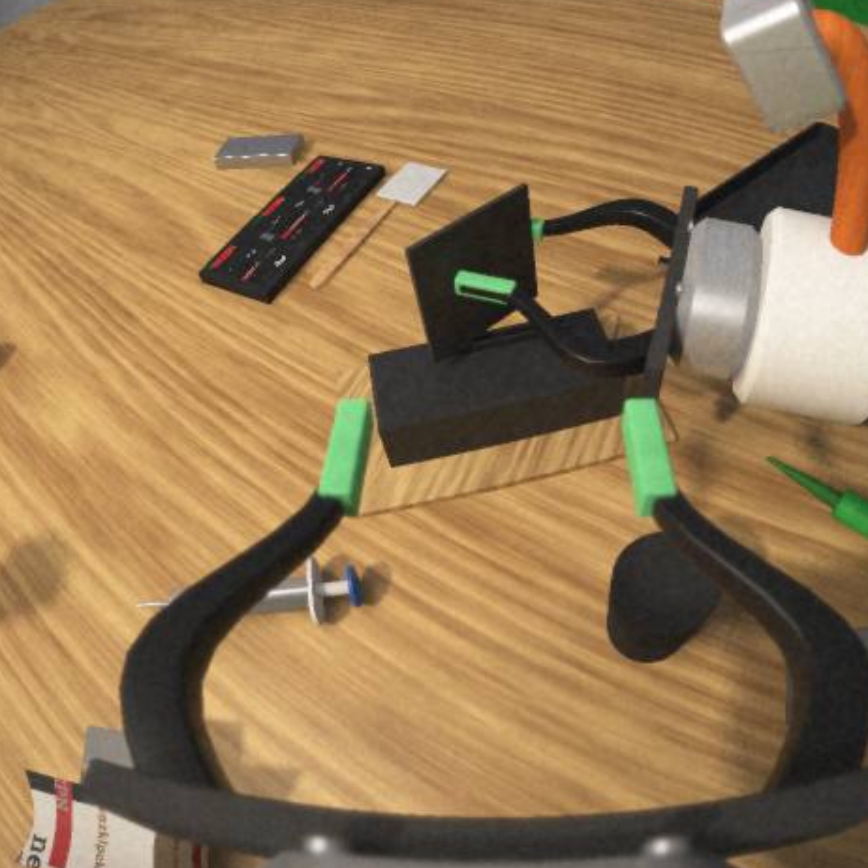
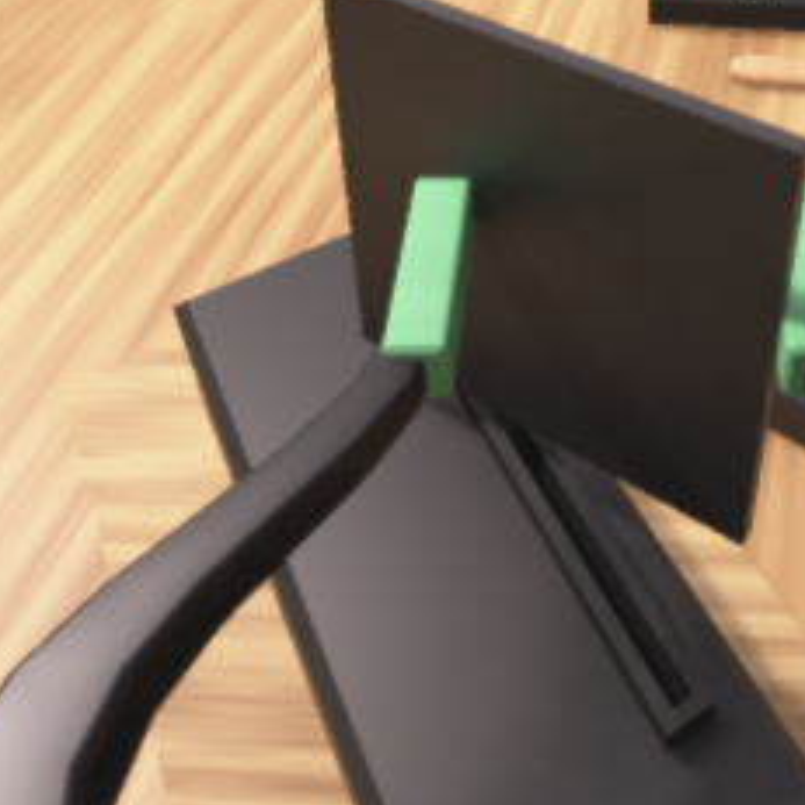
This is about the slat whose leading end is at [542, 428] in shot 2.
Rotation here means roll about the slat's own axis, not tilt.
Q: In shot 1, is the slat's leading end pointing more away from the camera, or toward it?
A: away
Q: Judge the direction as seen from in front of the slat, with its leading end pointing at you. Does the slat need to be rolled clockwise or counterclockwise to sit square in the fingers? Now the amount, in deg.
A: clockwise, 31°
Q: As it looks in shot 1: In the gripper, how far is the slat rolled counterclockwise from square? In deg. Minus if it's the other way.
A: -31
